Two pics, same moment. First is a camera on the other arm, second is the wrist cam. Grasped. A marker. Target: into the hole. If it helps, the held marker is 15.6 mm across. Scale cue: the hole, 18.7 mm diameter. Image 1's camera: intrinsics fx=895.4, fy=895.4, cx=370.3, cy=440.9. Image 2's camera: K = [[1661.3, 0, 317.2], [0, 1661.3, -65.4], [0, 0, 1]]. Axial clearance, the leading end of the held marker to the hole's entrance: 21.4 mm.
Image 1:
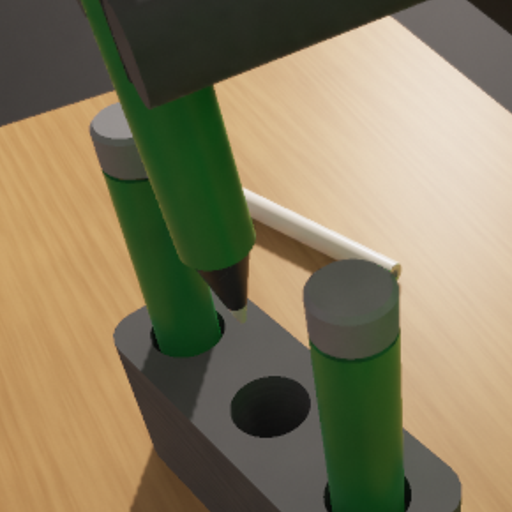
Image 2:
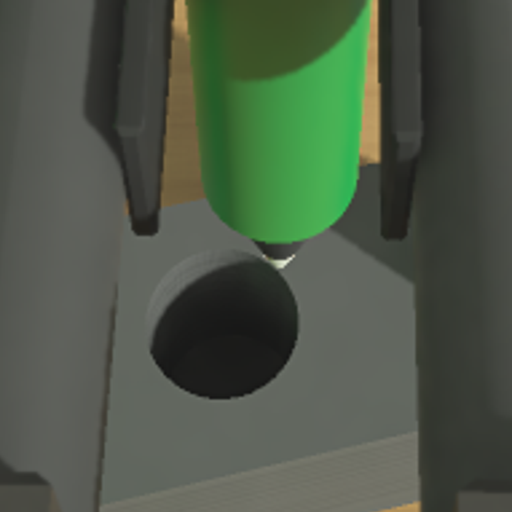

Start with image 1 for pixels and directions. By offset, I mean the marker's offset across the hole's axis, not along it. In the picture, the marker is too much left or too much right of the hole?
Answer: Too much left
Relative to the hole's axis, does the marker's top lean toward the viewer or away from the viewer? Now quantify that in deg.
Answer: 1° toward
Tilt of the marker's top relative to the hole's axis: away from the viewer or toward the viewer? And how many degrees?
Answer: 1° toward
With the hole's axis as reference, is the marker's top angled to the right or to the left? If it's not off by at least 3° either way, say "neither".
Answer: Left
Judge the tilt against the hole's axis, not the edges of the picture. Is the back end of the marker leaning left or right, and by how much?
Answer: Left, 4°
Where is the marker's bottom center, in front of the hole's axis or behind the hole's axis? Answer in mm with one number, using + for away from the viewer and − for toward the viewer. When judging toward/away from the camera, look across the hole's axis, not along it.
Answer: 7
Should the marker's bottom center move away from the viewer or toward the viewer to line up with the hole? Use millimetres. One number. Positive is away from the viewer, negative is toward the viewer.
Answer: -7
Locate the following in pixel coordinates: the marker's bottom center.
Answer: (242, 321)
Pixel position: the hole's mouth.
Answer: (270, 406)
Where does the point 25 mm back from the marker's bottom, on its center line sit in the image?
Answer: (212, 231)
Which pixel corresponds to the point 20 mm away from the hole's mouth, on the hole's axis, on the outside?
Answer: (257, 344)
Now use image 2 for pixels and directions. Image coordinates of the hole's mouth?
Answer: (222, 322)
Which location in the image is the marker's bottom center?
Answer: (279, 261)
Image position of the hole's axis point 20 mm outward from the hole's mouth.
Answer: (216, 268)
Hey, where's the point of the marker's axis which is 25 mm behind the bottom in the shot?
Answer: (279, 157)
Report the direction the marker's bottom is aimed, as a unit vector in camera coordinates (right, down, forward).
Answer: [-0.02, 0.57, 0.82]
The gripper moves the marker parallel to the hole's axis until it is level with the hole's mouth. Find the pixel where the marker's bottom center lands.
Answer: (279, 319)
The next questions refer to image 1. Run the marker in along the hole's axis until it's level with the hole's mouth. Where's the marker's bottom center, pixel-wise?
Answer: (256, 387)
